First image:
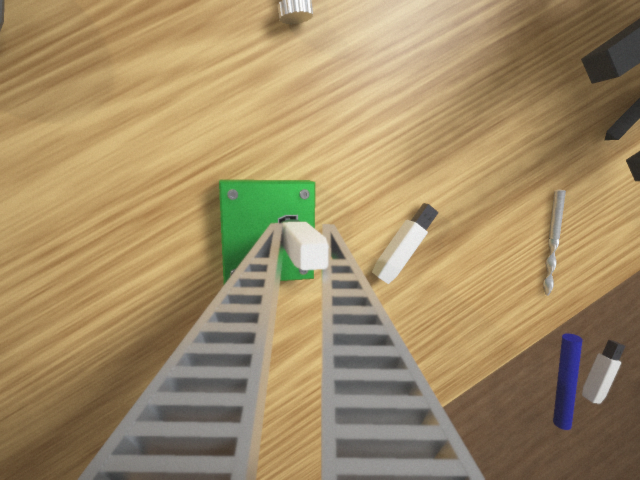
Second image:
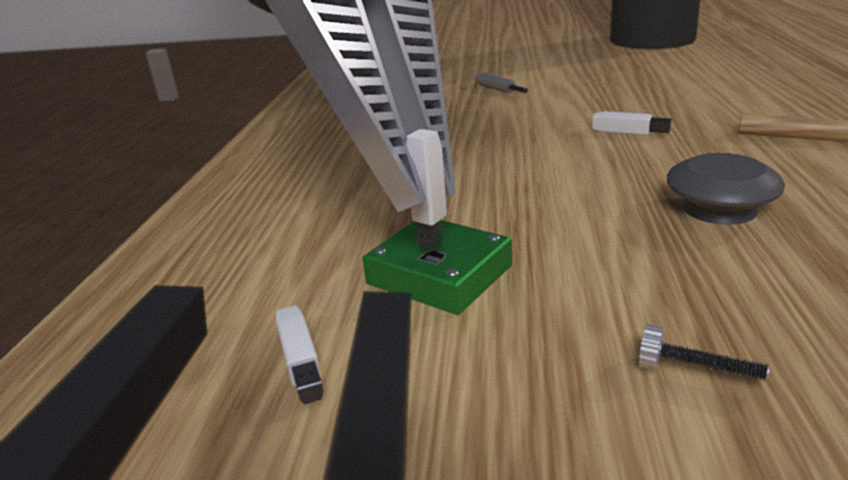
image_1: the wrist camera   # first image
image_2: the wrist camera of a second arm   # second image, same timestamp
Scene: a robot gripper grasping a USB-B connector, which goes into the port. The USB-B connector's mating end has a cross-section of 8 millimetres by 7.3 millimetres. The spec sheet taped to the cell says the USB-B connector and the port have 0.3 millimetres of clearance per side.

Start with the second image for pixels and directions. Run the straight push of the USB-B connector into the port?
Yes. It's lined up and straight, so slide it straight in.
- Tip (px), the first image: (289, 228)
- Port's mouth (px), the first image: (287, 225)
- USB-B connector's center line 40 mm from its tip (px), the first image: (310, 251)
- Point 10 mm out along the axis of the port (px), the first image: (291, 229)
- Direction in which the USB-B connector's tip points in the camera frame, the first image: [-0.26, -0.22, 0.94]
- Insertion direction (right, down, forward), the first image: [-0.25, -0.22, 0.94]
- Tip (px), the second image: (431, 244)
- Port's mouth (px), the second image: (433, 256)
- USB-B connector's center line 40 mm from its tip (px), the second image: (423, 150)
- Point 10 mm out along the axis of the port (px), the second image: (431, 235)
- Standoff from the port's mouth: 5 mm
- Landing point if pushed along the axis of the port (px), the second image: (432, 256)
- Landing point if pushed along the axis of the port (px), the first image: (287, 226)
